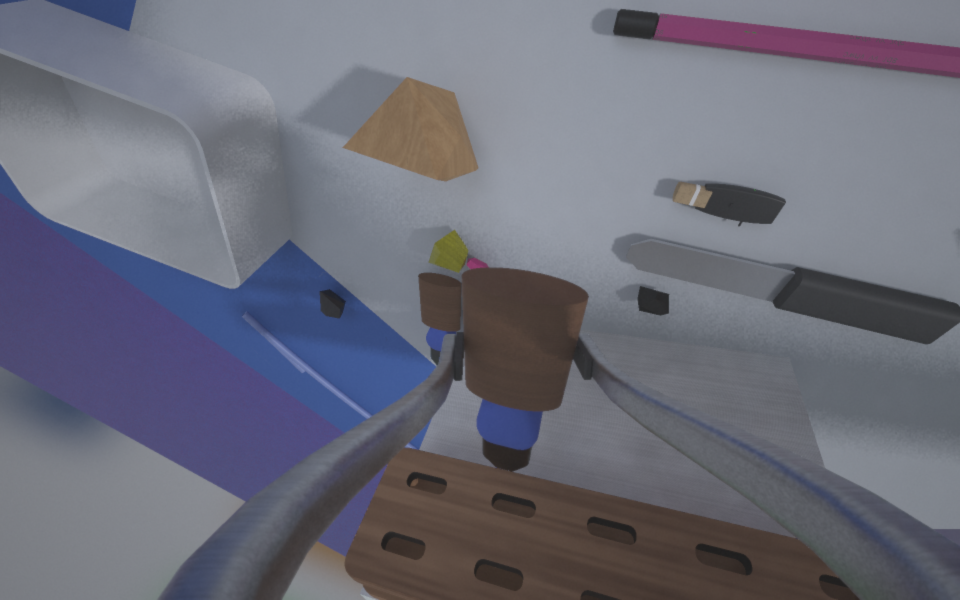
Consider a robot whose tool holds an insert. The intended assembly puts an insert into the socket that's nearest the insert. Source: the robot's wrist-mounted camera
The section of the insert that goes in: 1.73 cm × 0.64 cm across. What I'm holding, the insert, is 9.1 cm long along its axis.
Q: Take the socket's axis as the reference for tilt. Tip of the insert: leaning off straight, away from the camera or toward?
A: Away
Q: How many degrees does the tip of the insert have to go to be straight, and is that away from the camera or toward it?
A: 2°, toward the camera
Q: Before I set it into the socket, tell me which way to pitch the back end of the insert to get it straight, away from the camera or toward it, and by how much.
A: Away from the camera by 2°
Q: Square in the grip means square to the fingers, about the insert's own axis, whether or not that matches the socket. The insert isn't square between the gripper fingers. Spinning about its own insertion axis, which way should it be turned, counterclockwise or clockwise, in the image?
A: counterclockwise
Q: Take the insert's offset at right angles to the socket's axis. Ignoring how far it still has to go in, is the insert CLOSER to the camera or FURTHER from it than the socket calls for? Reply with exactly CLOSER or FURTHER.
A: FURTHER
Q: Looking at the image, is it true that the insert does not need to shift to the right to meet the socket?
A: No
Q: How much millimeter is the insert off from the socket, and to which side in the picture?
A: 1.5 mm to the left
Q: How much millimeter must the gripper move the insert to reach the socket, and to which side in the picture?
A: 1.5 mm to the right
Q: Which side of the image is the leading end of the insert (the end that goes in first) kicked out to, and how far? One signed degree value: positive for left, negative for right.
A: 6°
